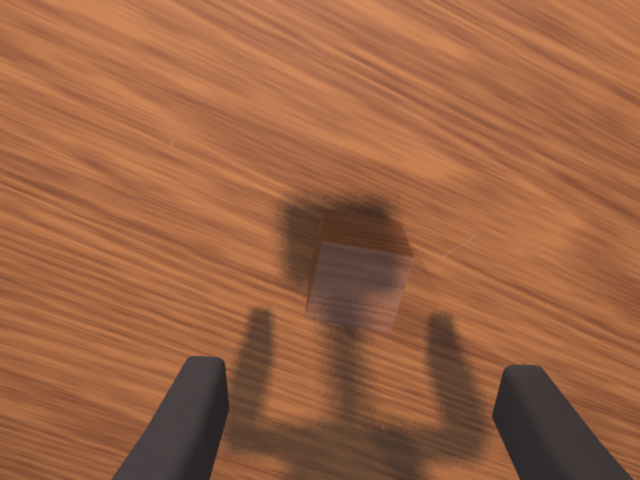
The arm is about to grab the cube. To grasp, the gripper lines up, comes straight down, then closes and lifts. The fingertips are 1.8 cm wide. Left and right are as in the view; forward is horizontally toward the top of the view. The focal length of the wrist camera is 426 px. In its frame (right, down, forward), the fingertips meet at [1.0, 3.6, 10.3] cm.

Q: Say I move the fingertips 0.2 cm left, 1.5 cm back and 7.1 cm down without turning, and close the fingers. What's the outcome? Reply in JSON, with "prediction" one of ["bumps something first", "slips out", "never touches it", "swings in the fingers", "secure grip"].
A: {"prediction": "secure grip"}

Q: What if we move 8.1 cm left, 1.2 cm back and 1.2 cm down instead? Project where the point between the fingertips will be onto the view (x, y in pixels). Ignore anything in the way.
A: [68, 386]
